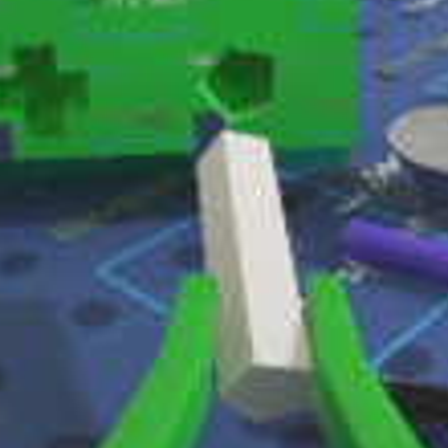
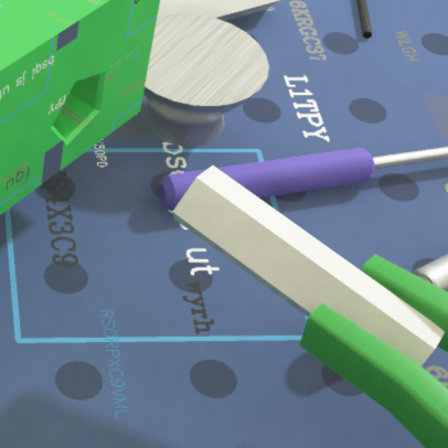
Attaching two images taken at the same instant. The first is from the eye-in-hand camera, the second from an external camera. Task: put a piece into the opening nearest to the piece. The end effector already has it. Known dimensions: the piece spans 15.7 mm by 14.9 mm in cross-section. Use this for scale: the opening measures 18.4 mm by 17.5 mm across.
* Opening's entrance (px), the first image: (241, 84)
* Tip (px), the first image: (235, 160)
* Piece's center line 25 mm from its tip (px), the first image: (247, 238)
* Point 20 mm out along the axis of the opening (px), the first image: (242, 117)
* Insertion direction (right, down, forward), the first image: [-0.03, -0.47, 0.88]
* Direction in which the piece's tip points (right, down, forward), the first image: [-0.11, -0.61, 0.78]
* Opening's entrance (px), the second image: (80, 107)
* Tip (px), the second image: (191, 193)
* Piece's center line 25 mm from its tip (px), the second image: (280, 257)
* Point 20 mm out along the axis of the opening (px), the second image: (144, 148)
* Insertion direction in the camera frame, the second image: [-0.74, -0.51, 0.45]
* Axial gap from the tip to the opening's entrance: 35.7 mm
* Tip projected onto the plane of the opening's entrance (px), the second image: (74, 118)
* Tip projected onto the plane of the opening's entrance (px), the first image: (235, 94)
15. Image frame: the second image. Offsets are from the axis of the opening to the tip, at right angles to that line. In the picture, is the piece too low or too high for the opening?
It's too low in the picture.
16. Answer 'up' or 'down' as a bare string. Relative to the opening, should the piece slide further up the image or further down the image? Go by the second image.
up
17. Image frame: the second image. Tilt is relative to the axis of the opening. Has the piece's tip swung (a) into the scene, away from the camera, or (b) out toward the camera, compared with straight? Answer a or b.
b
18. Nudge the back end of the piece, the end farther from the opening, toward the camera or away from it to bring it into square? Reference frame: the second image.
Toward the camera
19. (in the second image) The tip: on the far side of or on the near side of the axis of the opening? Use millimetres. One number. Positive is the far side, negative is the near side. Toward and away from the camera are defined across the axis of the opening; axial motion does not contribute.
0.9
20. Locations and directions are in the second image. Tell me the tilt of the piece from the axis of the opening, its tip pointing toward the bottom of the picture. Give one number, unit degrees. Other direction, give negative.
-3
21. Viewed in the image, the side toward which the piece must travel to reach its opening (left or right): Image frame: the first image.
Right
